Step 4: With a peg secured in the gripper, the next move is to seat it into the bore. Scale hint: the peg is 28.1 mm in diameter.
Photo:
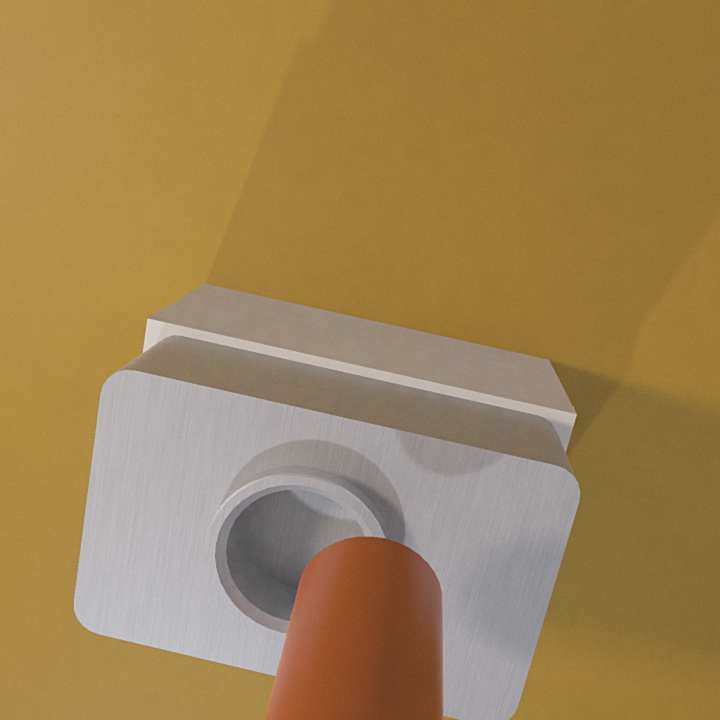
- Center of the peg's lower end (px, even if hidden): [370, 592]
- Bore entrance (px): [296, 561]
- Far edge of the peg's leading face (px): [357, 641]
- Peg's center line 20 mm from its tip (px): [362, 662]
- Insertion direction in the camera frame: [0.09, -0.25, 0.96]
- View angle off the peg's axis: 36°
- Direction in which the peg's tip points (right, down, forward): [0.09, -0.35, 0.93]
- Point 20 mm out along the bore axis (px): [279, 610]

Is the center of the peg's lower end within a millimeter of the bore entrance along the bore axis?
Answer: No
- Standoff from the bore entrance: 17.4 mm
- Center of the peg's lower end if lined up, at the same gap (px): [282, 603]
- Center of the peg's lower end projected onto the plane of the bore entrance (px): [376, 551]

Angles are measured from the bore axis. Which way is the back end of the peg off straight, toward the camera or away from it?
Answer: Away from the camera, by 6°.

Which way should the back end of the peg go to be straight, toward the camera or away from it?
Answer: Toward the camera, by 6°.

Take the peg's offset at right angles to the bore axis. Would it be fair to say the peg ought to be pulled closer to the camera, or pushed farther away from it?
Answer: pushed

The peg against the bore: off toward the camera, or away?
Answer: toward the camera

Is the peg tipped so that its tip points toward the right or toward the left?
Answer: Its tip points toward the left.

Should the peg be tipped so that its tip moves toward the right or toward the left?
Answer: Its tip should move toward the right.

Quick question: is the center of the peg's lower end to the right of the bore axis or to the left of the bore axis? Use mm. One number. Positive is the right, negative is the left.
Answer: 16.5

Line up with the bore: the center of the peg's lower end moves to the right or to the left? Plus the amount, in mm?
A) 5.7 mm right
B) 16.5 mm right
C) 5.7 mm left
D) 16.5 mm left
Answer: D
